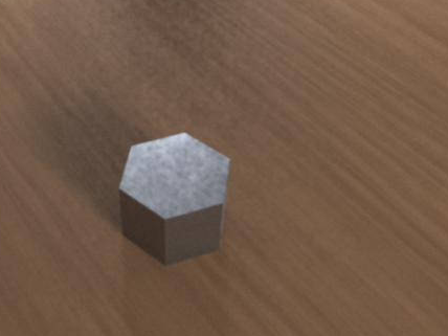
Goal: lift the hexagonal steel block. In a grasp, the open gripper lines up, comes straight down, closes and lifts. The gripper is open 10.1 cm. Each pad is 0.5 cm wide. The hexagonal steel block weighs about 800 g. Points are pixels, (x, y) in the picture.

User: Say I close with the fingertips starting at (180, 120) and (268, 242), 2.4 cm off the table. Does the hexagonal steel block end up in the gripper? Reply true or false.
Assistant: false
